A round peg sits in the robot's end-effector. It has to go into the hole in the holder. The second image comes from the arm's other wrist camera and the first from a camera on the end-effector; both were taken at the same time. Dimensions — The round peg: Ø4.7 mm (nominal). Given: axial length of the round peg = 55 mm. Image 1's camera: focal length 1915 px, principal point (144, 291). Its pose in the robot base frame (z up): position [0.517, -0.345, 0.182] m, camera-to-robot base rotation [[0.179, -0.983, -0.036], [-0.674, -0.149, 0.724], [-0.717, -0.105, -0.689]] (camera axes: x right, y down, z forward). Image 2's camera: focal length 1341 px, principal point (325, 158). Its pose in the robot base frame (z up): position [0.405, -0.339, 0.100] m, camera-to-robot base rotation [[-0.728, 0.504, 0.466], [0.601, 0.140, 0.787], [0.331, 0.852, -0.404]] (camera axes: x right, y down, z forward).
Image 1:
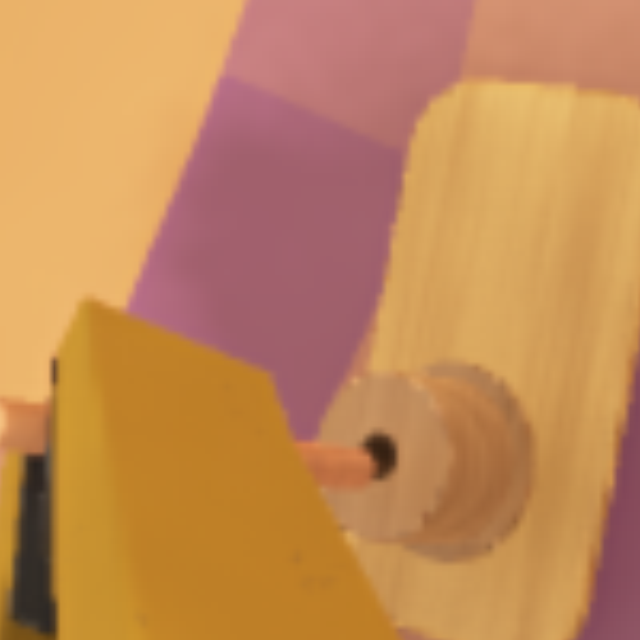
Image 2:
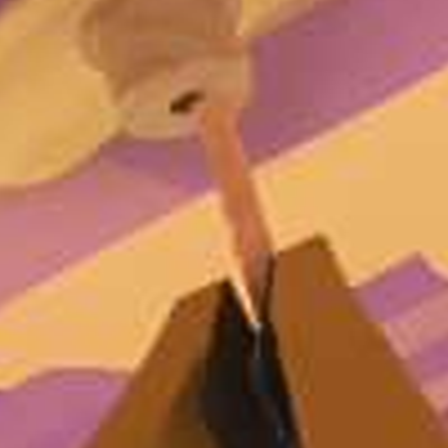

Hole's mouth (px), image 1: (378, 456)
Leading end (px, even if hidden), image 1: (360, 470)
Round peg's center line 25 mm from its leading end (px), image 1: (207, 450)
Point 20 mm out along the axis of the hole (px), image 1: (254, 447)
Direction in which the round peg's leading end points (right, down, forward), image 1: [0.70, 0.15, 0.70]
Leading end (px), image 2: (209, 99)
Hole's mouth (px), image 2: (188, 103)
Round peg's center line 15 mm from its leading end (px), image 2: (239, 200)
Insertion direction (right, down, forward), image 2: [-0.33, -0.85, 0.40]
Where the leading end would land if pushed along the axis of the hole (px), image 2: (208, 97)
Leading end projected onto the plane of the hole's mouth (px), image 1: (361, 470)
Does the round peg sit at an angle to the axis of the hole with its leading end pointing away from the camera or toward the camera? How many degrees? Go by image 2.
0.7° toward
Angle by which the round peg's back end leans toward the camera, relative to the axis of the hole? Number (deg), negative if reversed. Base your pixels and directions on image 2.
-0.7
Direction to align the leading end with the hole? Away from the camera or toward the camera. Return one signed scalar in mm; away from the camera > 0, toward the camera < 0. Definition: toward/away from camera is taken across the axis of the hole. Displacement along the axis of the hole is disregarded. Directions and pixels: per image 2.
-0.4
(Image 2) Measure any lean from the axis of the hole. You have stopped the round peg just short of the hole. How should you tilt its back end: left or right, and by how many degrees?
Right, 2.5°
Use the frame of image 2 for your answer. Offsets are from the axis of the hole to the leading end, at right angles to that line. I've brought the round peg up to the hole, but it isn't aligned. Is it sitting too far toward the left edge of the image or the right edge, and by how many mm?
The right edge, 2.7 mm
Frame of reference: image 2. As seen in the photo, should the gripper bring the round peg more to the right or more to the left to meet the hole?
It should bring it more to the left.
